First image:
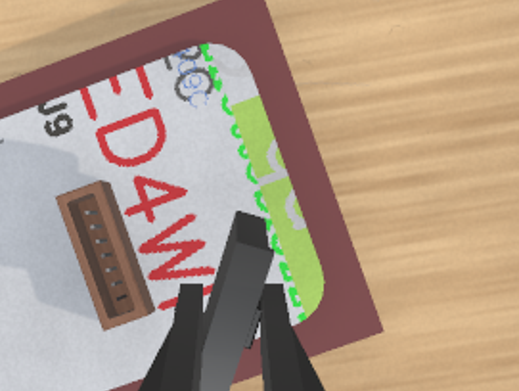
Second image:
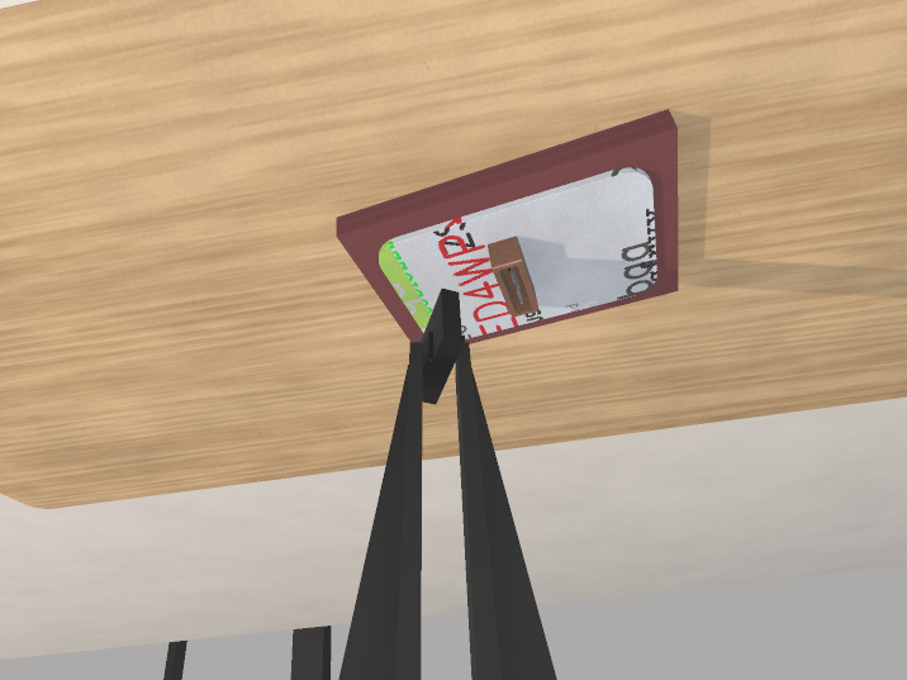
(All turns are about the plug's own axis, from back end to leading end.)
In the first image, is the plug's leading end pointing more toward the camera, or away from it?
Away
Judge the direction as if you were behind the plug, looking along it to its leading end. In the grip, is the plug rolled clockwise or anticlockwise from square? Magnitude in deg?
Clockwise, 16.7 deg
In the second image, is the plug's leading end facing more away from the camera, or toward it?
Away
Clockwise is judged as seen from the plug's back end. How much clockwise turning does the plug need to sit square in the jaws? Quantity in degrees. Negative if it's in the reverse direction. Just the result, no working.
-16.7
